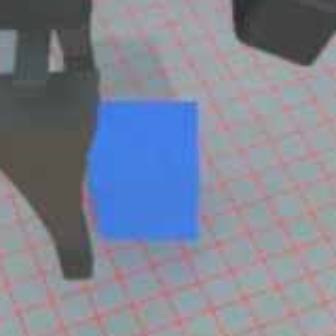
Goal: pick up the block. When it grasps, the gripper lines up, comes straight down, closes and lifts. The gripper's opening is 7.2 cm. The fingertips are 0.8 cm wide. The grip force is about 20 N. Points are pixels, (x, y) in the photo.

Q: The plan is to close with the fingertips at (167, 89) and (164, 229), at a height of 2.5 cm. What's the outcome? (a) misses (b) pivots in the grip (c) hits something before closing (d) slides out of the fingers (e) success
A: e
